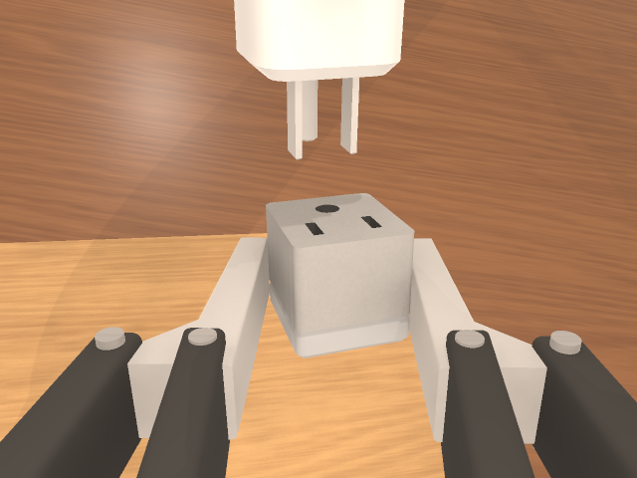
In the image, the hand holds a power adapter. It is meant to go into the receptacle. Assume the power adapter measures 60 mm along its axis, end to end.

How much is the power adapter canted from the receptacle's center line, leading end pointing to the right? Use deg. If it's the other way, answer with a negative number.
-1
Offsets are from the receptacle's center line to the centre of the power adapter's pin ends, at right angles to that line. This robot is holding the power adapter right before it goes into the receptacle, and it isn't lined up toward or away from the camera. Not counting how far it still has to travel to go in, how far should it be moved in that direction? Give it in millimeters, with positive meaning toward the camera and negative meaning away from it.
+13.8 mm
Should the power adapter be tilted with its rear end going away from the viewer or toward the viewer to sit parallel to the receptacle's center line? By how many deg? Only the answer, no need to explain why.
4° away
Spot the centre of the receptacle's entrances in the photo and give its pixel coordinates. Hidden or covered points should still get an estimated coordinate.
x=335, y=217
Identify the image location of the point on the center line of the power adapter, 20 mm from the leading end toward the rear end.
x=315, y=57
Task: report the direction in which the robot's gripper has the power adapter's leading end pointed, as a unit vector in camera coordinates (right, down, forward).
[-0.01, 0.89, 0.45]
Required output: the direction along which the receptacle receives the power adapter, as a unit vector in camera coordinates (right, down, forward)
[0.01, 0.92, 0.38]
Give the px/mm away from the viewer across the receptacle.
1.6
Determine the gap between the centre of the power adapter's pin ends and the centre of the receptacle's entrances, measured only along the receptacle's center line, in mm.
12.5
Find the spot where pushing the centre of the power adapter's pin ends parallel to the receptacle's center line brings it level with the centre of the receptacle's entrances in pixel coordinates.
x=315, y=197
